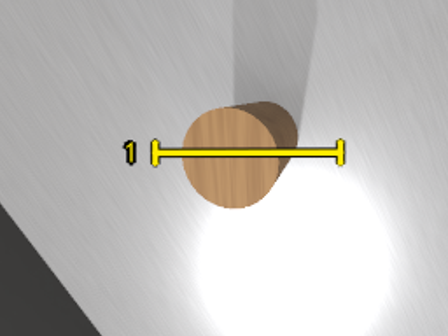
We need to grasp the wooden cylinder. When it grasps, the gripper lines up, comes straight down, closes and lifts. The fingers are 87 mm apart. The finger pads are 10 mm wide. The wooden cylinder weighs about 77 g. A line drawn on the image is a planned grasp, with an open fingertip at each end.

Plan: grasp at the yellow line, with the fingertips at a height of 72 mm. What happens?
It's held firmly, and lifts cleanly.
